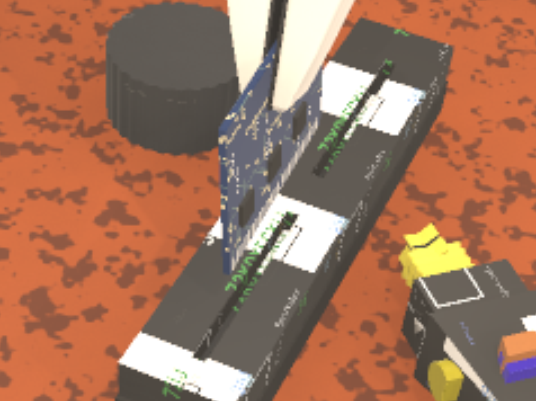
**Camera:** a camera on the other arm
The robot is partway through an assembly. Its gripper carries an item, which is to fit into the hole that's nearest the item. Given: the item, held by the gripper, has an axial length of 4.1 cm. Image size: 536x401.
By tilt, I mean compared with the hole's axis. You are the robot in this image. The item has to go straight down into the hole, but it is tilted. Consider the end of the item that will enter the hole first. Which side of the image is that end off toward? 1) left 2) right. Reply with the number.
2
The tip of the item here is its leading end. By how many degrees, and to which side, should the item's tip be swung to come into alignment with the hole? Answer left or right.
5 degrees, left
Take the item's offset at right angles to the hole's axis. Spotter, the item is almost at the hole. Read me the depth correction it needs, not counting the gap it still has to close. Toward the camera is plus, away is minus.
+14 mm
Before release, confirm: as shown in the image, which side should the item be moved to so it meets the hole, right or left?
Left
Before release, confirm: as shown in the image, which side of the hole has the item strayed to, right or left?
Right
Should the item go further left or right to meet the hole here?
left
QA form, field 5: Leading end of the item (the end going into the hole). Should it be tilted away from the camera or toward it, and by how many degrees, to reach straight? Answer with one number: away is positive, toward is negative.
-5°
